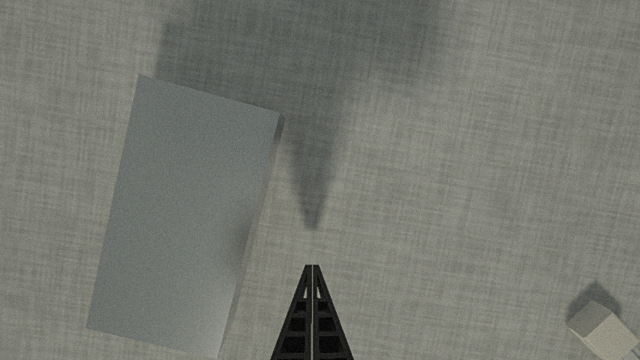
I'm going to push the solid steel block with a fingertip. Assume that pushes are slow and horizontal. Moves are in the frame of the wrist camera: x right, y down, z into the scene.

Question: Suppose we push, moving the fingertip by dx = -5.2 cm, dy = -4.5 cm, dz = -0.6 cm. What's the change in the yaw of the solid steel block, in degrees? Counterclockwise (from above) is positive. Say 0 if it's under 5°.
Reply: 35
